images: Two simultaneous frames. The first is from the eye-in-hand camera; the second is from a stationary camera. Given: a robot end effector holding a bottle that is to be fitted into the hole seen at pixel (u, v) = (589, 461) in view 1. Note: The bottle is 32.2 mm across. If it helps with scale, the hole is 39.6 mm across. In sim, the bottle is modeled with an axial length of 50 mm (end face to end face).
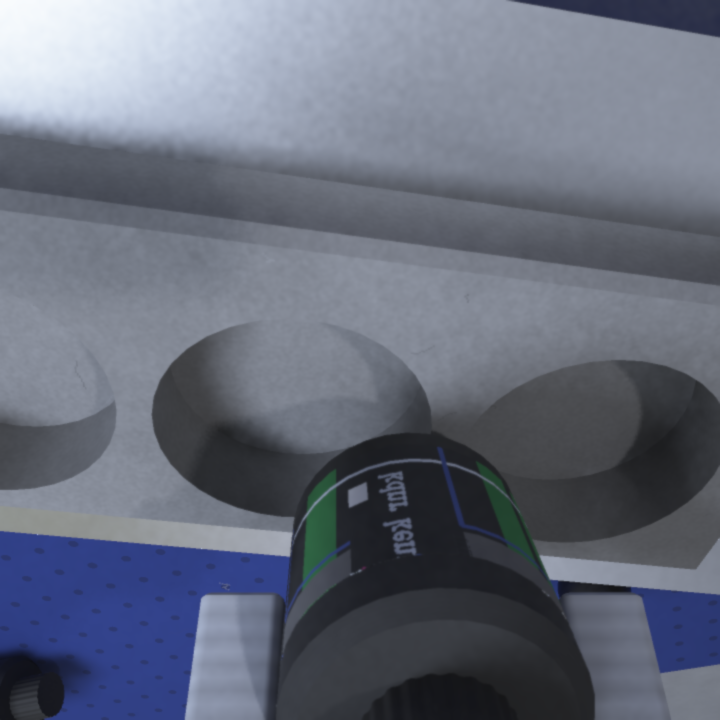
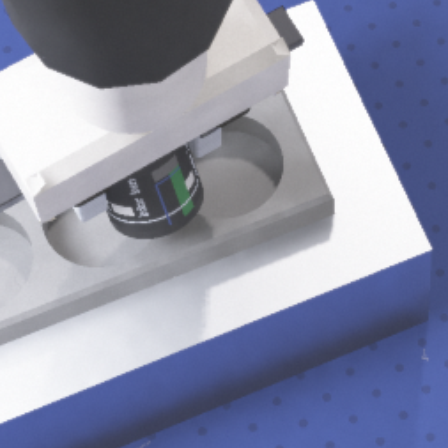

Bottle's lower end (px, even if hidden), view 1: [404, 528]
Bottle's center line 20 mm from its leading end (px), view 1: [419, 617]
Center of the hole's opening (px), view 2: [225, 165]
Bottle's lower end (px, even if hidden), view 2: [157, 206]
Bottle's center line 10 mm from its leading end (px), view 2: [150, 186]
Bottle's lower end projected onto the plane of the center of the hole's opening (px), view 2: [160, 216]
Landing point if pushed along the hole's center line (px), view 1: [401, 484]

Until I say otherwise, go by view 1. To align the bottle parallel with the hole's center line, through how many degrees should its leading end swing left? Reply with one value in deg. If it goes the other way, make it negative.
-6

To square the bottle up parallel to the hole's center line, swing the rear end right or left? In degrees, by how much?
6 degrees left

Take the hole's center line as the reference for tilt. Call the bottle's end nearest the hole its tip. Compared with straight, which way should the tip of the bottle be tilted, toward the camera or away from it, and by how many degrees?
Toward the camera, 20°

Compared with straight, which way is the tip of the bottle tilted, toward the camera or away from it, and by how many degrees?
Away from the camera, 20°

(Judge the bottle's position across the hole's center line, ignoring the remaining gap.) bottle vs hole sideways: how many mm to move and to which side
28 mm, right

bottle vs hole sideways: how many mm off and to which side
28 mm, left

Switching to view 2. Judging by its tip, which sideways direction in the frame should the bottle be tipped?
Left

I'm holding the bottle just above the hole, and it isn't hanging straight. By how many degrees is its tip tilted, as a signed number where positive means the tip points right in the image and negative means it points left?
5°
